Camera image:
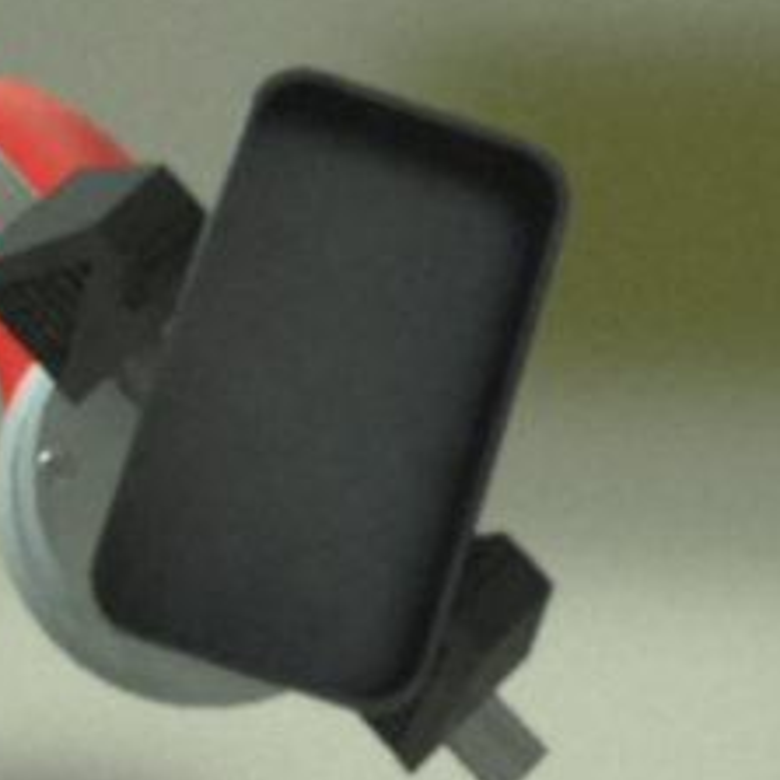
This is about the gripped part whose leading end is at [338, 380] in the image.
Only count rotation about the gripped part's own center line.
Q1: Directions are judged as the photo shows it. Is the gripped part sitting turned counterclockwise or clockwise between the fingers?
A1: Counterclockwise
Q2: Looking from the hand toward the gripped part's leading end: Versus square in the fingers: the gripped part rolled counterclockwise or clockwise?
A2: Clockwise
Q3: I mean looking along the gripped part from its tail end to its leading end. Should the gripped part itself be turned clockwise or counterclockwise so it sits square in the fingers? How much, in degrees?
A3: Counterclockwise, 28.7°
